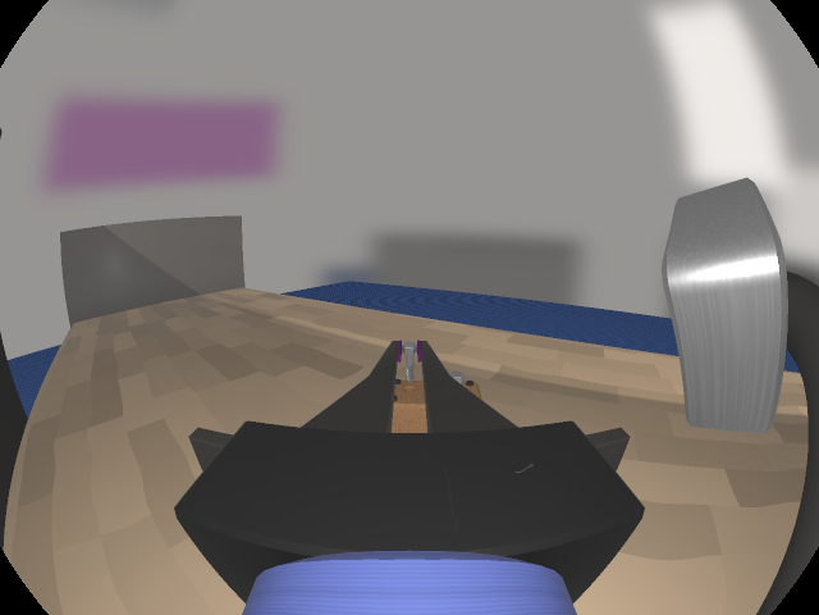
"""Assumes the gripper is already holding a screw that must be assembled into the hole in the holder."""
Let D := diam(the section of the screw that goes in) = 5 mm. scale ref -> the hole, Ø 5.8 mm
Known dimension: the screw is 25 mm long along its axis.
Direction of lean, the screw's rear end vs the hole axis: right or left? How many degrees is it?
0°
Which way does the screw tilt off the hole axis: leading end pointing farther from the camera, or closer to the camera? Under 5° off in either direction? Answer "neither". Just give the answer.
farther
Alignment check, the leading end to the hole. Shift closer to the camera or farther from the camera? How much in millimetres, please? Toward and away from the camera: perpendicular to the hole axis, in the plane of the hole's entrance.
7.7 mm closer
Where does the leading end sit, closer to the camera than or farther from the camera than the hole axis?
farther
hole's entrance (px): [409, 389]
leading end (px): [409, 379]
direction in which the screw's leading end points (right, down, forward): [0.00, 0.92, 0.40]
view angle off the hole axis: 61°
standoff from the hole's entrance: 2.2 mm
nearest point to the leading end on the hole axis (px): [409, 385]
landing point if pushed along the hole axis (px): [409, 383]
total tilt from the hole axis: 11°
